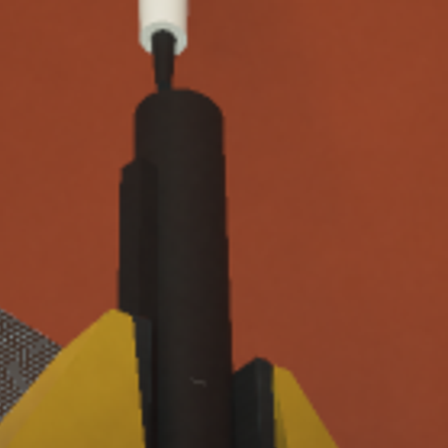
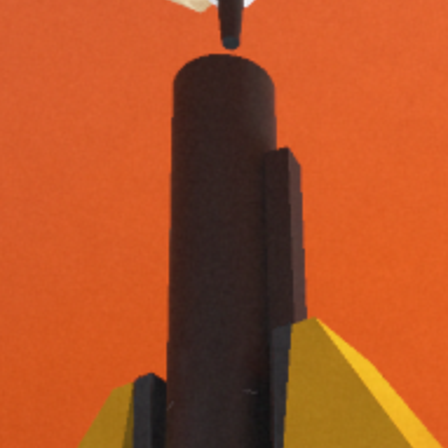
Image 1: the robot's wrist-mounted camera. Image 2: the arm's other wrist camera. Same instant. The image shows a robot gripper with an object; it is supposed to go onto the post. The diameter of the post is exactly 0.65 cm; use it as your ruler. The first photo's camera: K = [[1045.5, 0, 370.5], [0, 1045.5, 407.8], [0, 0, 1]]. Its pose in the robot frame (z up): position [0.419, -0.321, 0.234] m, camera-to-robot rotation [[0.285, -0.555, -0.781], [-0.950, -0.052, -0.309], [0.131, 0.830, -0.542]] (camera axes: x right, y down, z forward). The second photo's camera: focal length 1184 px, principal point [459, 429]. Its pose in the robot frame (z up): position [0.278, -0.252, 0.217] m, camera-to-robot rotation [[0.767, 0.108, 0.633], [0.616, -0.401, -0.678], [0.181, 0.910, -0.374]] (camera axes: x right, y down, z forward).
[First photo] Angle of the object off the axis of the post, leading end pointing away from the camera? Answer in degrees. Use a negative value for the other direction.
0.0
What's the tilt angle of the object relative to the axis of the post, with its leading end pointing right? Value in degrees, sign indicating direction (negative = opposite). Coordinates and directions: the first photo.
0.0
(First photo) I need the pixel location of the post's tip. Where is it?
[163, 87]
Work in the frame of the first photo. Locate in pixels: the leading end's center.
[179, 118]
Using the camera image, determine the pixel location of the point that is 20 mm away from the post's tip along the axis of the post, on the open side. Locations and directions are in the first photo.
[164, 220]
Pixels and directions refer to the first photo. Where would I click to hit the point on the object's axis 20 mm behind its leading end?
[181, 255]
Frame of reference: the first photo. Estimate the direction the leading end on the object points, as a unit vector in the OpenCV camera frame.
[-0.09, -0.89, 0.45]
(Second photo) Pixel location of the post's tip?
[230, 43]
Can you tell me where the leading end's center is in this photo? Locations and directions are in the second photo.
[224, 88]
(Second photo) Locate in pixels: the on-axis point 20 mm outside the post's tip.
[231, 195]
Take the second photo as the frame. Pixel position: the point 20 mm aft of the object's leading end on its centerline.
[225, 245]
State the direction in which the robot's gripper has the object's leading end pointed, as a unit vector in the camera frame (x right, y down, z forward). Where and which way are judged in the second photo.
[-0.09, -0.89, 0.45]
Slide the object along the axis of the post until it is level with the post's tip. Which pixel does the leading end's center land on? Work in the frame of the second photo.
[224, 54]
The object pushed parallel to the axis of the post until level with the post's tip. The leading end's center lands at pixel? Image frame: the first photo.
[178, 88]
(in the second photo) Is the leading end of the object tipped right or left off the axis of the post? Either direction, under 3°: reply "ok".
ok
